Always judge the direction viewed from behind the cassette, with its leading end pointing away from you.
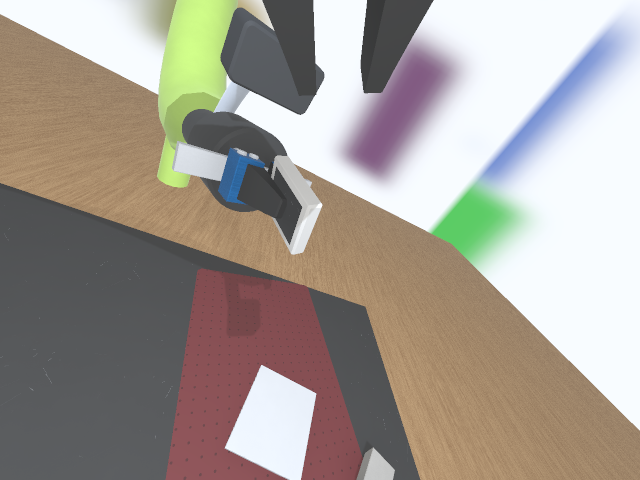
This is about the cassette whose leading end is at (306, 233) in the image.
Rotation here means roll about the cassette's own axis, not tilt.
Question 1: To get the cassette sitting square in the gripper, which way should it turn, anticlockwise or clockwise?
Anticlockwise

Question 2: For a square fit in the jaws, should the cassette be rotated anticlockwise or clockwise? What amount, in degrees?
18° anticlockwise

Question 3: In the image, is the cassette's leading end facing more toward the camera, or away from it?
Toward
